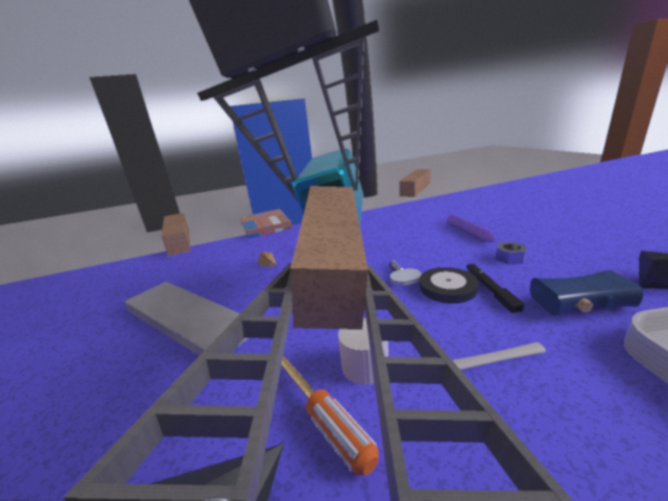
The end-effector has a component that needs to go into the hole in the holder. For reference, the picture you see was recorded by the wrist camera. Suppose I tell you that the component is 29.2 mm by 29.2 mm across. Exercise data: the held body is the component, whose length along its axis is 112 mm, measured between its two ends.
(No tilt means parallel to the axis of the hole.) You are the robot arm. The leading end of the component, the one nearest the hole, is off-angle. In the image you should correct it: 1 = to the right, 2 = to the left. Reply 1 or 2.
1
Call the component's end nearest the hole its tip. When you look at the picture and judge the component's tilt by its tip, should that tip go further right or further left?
The tip should go further right.
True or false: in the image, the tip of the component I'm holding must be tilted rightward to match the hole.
True
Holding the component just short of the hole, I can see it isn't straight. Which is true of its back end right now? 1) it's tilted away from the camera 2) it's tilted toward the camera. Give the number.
2
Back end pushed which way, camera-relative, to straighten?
Away from the camera.
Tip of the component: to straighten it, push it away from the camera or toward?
Toward
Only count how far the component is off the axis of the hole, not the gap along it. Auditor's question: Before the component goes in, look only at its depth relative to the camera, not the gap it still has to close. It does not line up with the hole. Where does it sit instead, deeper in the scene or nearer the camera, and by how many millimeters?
Nearer the camera, 3 mm
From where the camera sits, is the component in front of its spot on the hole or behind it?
in front
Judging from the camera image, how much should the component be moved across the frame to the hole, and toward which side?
4 mm toward the left
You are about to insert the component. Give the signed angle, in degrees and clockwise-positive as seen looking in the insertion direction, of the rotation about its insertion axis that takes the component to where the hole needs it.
-19.6°
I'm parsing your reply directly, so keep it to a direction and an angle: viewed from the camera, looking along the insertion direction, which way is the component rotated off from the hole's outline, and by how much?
clockwise 19.6°
